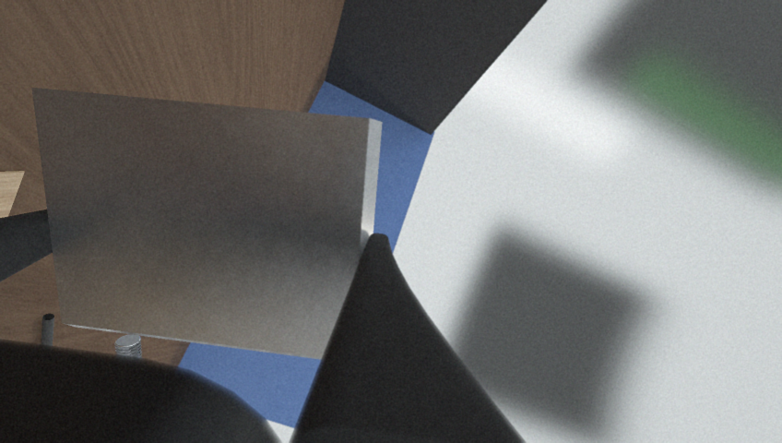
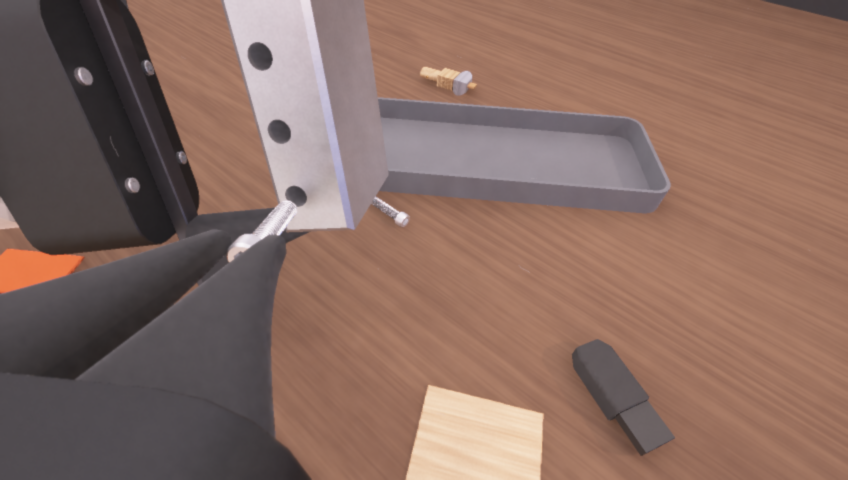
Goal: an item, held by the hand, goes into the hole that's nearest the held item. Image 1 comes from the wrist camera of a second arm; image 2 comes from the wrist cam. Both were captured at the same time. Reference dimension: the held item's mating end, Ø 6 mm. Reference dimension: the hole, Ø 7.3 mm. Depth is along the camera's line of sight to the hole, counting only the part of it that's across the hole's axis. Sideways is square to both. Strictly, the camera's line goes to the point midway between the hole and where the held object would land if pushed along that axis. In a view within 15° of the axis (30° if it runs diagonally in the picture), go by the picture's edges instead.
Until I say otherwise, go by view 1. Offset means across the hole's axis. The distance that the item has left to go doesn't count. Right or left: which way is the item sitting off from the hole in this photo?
left

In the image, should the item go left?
No

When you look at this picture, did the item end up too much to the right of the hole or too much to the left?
left
